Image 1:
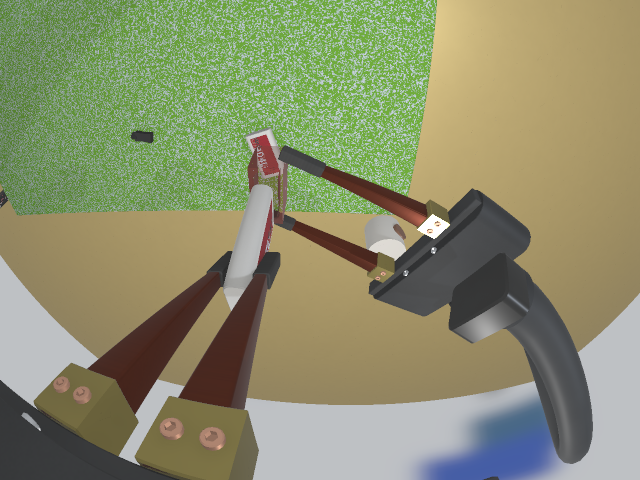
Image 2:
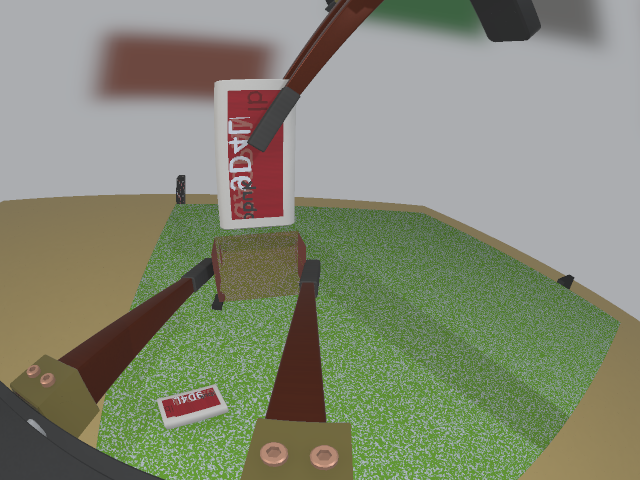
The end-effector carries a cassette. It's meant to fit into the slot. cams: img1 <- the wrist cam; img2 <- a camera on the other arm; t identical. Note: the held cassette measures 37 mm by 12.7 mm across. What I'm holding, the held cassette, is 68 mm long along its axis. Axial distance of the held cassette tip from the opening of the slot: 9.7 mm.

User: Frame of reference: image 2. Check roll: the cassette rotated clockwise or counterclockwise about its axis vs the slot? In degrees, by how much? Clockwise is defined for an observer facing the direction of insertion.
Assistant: 0°
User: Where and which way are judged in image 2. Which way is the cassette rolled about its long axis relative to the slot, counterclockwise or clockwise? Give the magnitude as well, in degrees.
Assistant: 0°
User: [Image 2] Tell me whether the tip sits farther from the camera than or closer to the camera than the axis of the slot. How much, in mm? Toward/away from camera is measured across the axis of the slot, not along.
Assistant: 0 mm
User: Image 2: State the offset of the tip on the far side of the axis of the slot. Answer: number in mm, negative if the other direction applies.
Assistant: 0
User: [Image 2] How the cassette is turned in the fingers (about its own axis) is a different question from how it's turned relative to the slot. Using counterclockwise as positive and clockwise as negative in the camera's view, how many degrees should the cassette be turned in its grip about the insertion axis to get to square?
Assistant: +6°
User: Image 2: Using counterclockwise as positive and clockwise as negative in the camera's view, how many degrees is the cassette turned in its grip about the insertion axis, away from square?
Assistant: -6°
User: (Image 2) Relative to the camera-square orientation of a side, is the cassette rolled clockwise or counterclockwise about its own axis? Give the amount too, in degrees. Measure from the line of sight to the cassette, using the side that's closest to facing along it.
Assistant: 2° counterclockwise
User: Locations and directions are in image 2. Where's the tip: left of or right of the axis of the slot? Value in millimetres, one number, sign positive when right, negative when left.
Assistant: 0
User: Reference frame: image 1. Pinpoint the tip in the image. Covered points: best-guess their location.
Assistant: (263, 207)
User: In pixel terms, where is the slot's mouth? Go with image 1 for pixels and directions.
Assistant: (266, 198)
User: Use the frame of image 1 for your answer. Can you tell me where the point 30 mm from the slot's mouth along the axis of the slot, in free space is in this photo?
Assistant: (257, 232)
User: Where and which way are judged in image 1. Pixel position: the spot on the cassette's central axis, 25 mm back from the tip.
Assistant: (256, 237)
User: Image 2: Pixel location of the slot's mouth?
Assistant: (257, 241)
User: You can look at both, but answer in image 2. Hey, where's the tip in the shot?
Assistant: (257, 223)
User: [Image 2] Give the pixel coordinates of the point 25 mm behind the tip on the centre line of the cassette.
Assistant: (255, 173)
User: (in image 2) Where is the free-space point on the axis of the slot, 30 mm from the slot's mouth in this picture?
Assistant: (254, 183)
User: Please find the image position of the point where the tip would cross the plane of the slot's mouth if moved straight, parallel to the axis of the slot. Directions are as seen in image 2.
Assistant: (258, 241)
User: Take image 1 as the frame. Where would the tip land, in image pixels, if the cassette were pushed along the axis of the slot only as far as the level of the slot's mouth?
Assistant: (265, 197)
